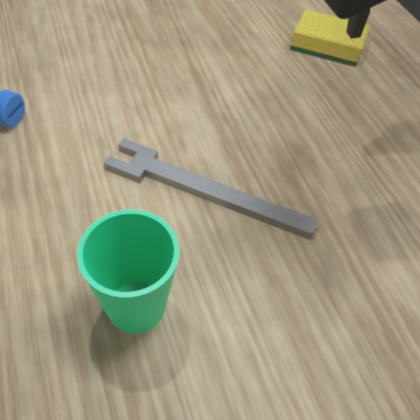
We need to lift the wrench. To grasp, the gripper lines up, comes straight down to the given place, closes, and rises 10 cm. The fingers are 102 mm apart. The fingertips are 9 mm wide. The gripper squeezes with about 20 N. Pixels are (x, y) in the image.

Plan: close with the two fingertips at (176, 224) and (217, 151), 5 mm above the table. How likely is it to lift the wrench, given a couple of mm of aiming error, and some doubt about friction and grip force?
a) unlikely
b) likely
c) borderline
b
